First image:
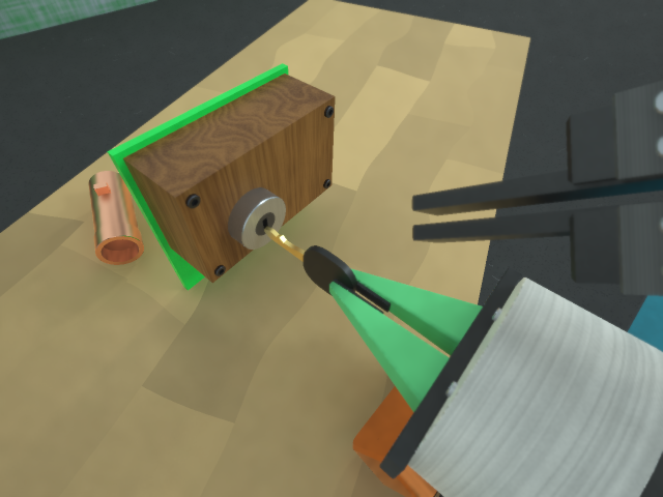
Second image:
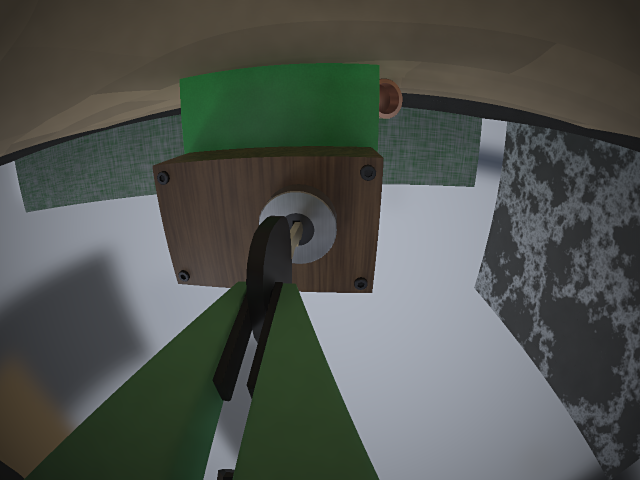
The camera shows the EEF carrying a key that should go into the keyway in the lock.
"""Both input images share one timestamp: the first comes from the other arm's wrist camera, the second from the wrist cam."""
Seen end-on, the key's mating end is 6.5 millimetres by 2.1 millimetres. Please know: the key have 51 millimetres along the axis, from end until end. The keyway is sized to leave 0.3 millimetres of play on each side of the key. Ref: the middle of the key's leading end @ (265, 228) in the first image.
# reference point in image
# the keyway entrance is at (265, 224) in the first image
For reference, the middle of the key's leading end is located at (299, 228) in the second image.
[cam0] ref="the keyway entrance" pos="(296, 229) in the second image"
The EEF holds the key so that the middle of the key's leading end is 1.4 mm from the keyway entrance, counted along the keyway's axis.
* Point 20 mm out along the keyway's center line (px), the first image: (297, 245)
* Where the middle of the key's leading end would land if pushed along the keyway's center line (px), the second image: (300, 227)
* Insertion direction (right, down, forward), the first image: [-0.78, -0.51, 0.37]

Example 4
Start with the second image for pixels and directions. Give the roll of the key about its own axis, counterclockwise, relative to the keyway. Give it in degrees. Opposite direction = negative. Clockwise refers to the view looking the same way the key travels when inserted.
0
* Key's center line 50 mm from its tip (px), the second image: (258, 311)

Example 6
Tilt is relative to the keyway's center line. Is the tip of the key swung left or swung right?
It's swung right.

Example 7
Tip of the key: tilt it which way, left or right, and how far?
4° to the left

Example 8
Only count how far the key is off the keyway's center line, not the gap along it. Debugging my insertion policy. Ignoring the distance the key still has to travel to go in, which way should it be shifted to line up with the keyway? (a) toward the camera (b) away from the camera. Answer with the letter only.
b

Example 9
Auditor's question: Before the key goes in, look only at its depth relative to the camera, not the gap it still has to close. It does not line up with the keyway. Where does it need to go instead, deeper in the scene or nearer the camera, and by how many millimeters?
Deeper in the scene, 1.5 mm
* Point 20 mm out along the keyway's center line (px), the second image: (287, 257)

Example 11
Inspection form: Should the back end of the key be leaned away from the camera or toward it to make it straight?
The back end should be leaned 4° away from the camera.
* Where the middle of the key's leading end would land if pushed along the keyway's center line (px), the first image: (263, 227)

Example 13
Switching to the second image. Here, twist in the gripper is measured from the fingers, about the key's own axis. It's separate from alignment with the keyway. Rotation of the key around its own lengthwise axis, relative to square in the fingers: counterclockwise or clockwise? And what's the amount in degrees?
0°
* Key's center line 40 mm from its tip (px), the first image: (333, 277)
